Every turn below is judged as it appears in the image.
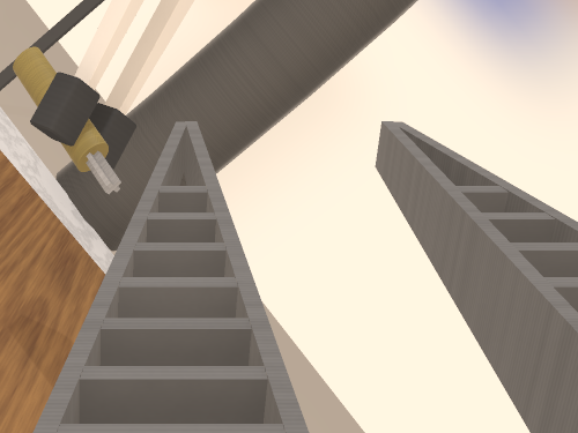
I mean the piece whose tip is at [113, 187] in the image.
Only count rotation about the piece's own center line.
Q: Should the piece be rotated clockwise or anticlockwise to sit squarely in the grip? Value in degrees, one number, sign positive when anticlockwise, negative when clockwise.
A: -2
